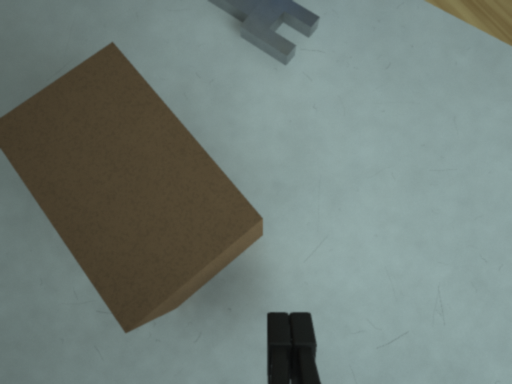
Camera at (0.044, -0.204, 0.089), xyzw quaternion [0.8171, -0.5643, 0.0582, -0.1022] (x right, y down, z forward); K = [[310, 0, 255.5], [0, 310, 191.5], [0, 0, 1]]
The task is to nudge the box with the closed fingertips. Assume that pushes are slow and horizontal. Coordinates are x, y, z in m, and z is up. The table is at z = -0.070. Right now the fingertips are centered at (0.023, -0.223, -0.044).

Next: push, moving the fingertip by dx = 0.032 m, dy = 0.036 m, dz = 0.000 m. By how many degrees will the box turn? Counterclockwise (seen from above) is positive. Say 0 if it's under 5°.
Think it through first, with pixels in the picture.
The push goes from (288, 332) to (233, 224).
In the picture, it goes mostly up.
The center of mass is at (148, 190).
The push's line passes right of the center of mass.
Pushing up, right of the center of mass, turns it counterclockwise.
Answer: 12

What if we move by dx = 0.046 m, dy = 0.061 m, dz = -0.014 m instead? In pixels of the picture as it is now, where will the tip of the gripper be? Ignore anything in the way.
(199, 184)
